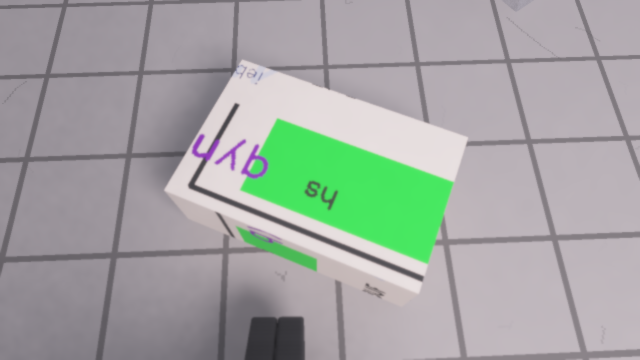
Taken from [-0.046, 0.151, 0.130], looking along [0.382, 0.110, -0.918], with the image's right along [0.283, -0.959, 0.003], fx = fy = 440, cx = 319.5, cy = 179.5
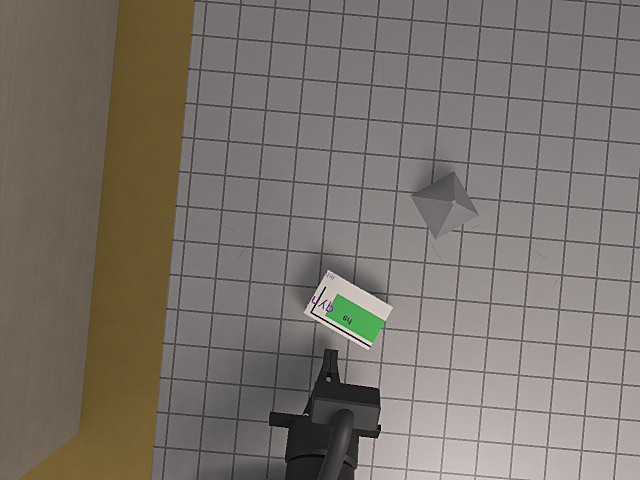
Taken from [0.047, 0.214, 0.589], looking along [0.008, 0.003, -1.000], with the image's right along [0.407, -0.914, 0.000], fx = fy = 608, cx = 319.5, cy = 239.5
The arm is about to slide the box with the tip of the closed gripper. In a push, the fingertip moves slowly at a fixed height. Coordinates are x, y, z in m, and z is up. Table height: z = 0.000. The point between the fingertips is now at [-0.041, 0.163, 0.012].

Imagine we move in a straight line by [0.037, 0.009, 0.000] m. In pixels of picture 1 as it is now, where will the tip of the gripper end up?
[290, 195]

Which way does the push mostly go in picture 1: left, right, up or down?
up

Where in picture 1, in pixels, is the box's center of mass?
[320, 180]

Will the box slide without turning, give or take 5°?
No

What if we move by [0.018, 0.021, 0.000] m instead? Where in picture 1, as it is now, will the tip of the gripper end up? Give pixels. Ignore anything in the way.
[227, 246]
